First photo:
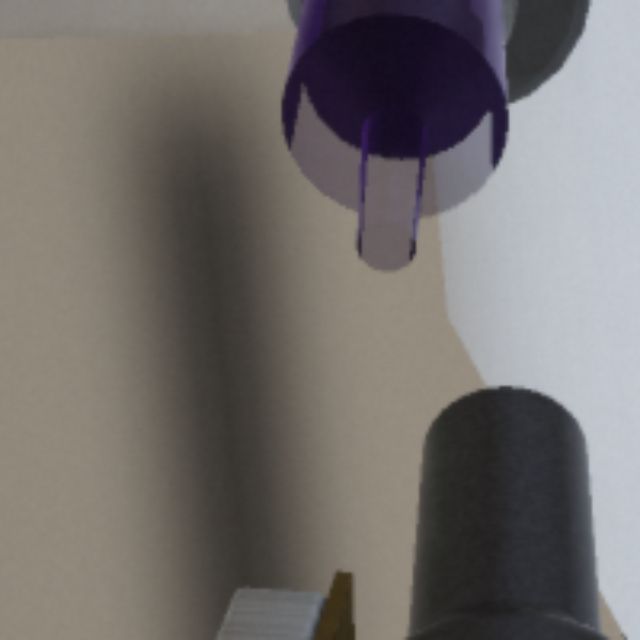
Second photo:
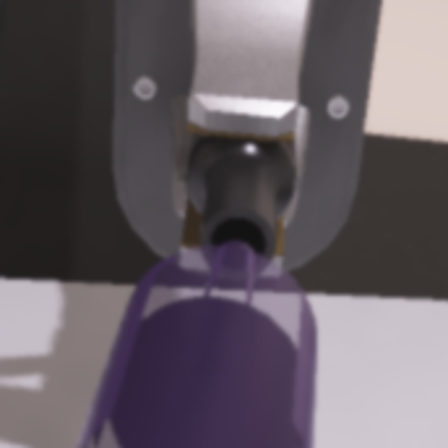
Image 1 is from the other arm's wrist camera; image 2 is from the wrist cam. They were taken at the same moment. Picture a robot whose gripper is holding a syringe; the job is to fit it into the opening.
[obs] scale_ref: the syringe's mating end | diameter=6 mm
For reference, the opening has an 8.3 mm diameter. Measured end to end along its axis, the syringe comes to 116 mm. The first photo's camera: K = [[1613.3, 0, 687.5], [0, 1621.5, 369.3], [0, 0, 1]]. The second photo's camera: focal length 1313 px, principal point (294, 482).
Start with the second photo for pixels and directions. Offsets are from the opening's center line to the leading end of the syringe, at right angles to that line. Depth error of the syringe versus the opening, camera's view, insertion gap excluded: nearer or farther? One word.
nearer

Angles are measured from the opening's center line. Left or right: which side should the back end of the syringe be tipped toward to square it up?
Right

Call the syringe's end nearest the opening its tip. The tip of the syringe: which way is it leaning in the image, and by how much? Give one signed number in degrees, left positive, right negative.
-3°

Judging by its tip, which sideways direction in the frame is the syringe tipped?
Right
